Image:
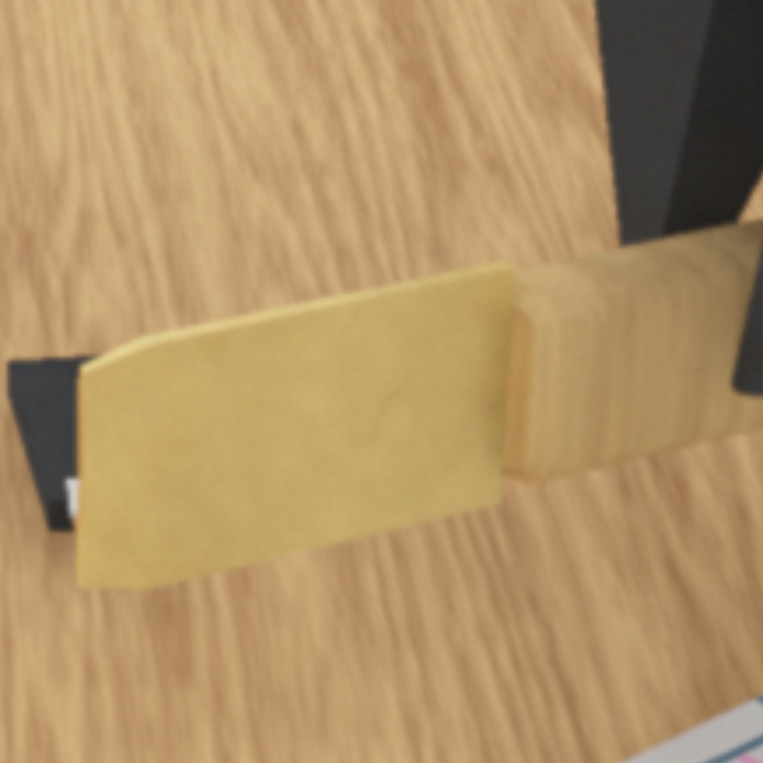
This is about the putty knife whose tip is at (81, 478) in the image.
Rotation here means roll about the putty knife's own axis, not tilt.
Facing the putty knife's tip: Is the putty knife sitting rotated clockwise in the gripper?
no
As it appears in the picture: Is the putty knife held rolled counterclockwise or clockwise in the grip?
counterclockwise
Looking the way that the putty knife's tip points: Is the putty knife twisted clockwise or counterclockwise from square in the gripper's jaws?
clockwise
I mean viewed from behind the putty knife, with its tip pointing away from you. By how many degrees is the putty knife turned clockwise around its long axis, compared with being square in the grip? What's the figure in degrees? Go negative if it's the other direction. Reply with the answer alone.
+6
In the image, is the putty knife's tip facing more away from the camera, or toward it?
toward
